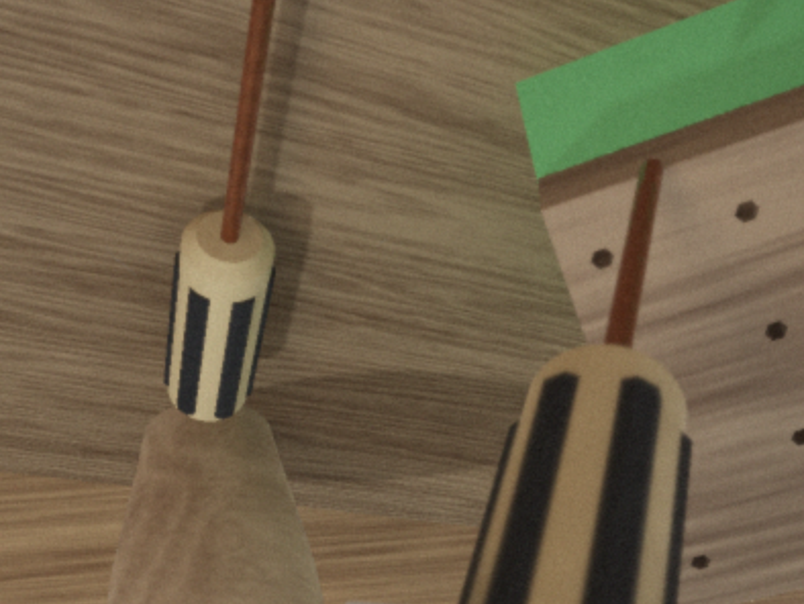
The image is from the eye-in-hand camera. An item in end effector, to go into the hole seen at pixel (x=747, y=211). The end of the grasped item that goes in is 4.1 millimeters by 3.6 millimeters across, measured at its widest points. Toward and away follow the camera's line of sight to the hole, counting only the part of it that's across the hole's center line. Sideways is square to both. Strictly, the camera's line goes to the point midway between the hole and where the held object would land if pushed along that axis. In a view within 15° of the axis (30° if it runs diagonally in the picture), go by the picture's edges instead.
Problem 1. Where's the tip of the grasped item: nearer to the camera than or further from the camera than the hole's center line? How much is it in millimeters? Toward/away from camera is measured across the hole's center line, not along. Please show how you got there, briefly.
Tip at (652, 167), hole at (747, 211)
Gap along the axis ≈ 2.2 mm
Pushed straight in, it lands at (650, 162)
Its miss has a component of 81.8 px nearer to the camera
Scale that way ≈ 5.07 px/mm
Offset = 81.8 / 5.07 = 16.1 mm
Final answer: Nearer, 16.1 mm
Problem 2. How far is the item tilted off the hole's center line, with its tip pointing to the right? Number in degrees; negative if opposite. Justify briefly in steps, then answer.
Tip at (652, 167)
50 mm back along its center line: (624, 310)
If it were straight, that would be at (689, 297)
The difference has a component of 65.7 px to the left
At about 7.1 px/mm, that's 65.7 / 7.1 = 9.3 mm
Its rear end leans asin(9.3 / 50) = 11° that way, so its tip points to the right
Final answer: +11
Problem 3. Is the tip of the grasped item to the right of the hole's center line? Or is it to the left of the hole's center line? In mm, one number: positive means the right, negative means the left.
-12.7
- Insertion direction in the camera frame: [0.08, -0.59, 0.80]
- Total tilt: 11°
